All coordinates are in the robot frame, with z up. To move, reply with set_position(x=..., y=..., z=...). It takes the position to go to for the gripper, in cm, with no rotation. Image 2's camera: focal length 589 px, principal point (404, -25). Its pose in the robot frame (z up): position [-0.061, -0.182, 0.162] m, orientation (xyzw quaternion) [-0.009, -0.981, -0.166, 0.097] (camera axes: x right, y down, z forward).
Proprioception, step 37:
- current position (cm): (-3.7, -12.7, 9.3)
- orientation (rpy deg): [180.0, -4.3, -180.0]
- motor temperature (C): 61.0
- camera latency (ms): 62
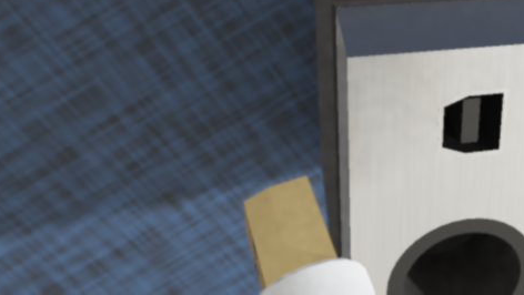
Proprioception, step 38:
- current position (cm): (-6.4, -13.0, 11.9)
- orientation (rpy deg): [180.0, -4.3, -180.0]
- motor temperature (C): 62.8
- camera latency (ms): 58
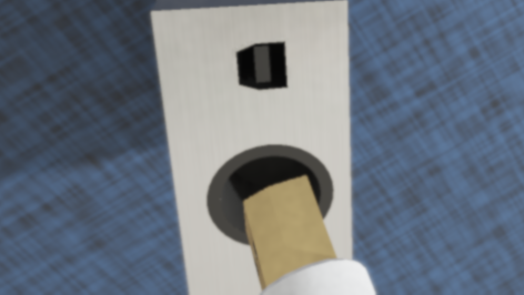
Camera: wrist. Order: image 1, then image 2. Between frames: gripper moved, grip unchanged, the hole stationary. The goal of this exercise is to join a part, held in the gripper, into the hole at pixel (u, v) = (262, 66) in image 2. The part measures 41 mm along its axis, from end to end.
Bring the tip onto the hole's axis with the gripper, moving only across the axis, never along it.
set_position(x=-6.2, y=-13.4, z=11.9)
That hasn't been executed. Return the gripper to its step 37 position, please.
set_position(x=-3.7, y=-12.7, z=9.3)
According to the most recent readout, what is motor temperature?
62.8 C
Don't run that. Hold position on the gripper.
set_position(x=-6.4, y=-13.0, z=11.9)
